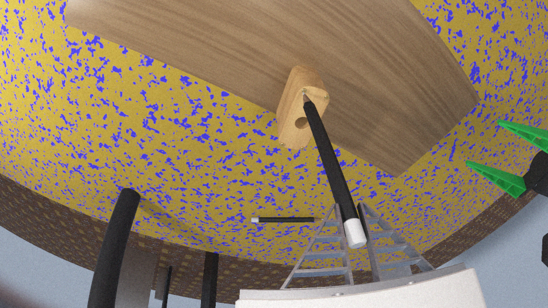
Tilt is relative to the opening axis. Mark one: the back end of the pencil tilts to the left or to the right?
right
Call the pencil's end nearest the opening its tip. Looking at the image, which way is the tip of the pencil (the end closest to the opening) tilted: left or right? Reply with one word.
left
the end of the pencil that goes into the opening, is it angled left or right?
left
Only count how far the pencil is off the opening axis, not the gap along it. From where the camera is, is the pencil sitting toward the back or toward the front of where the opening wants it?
front
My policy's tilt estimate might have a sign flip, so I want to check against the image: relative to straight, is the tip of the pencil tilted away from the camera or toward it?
The tip is tilted toward the camera.
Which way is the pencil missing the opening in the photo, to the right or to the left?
It's missing it to the right.
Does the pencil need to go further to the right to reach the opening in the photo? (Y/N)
N
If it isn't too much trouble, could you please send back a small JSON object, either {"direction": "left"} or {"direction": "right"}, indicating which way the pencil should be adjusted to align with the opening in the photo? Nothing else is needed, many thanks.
{"direction": "left"}
